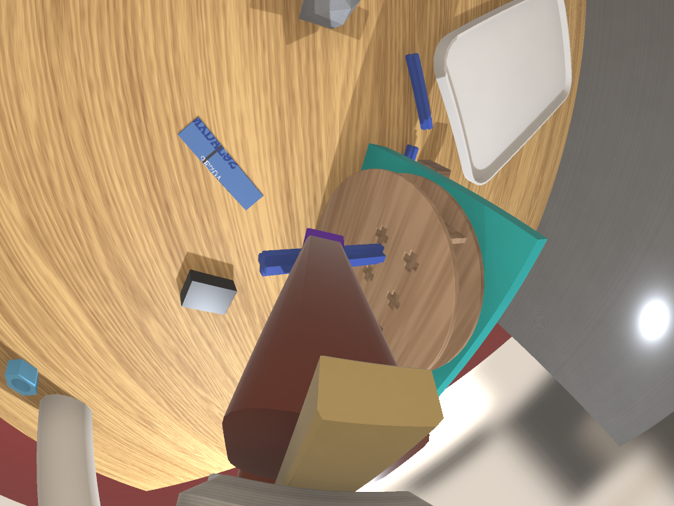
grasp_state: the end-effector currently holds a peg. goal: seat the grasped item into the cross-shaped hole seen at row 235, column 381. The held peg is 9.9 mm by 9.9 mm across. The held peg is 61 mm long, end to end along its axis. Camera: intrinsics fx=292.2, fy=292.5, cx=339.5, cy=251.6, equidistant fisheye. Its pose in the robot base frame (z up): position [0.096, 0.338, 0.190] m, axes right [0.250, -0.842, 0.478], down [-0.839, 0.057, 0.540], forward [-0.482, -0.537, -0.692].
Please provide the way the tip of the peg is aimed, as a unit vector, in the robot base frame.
[0.00, -1.00, -0.01]
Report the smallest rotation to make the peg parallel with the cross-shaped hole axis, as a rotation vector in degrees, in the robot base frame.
[0, 0, 0]
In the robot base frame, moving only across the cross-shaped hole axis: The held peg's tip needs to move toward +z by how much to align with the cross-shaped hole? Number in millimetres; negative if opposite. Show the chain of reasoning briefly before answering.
Move toward the bottom of the picture ≈ -9.2 mm, along [-0.83, 0.00, 0.55]
Move away from the viewer ≈ 7.4 mm, along [-0.55, 0.00, -0.83]
z: -9.2 × 0.55 + 7.4 × -0.83 = -11.2 mm
Answer: -11.2
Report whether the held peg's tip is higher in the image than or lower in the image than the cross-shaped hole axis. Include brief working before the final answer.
Tip at (380, 253), cross-shaped hole at (381, 235)
Gap along the axis ≈ 7.7 mm
Pushed straight in, it lands at (391, 252)
Its miss has a component of 17.3 px toward the bottom of the picture
Scale that way ≈ 1.89 px/mm
Offset = 17.3 / 1.89 = 9.2 mm
Answer: lower
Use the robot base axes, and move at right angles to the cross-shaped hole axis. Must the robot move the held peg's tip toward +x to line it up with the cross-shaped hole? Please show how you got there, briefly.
Move toward the bottom of the picture ≈ -9.2 mm, along [-0.83, 0.00, 0.55]
Move away from the viewer ≈ 7.4 mm, along [-0.55, 0.00, -0.83]
x: -9.2 × -0.83 + 7.4 × -0.55 = 3.6 mm
Answer: yes
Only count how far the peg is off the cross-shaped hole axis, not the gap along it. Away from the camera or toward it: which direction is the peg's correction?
Away from the camera.
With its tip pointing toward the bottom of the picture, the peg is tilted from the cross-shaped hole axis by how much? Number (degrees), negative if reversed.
0
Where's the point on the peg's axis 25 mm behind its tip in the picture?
(338, 257)
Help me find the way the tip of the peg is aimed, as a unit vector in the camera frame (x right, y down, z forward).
[0.84, -0.06, 0.54]
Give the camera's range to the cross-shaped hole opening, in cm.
15.9 cm
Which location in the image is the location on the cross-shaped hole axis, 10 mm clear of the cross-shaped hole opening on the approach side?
(366, 236)
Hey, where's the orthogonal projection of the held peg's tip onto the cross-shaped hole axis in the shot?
(370, 236)
